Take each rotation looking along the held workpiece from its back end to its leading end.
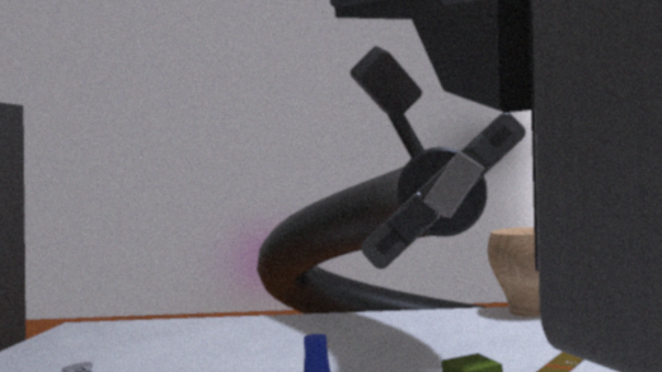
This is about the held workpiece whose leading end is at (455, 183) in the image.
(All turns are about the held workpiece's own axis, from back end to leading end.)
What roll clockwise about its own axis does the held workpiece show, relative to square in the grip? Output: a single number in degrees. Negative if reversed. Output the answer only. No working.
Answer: +12
